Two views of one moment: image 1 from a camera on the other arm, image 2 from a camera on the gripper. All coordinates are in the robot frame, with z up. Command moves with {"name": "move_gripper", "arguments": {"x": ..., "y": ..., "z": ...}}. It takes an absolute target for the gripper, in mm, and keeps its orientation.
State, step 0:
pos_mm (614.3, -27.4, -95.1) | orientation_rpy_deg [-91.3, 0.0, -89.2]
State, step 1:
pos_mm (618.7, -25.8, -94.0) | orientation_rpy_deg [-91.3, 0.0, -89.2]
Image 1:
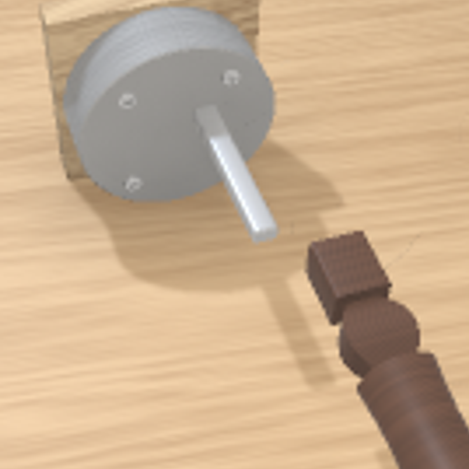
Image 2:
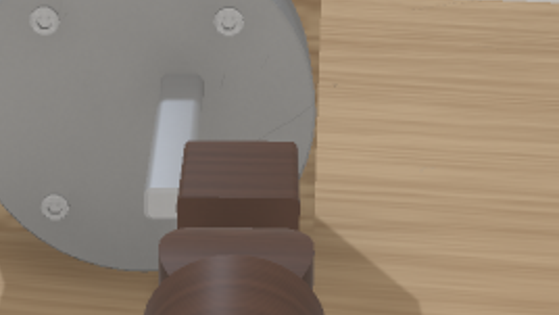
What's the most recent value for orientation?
[-91.3, 0.0, -89.2]
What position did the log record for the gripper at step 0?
(614.3, -27.4, -95.1)
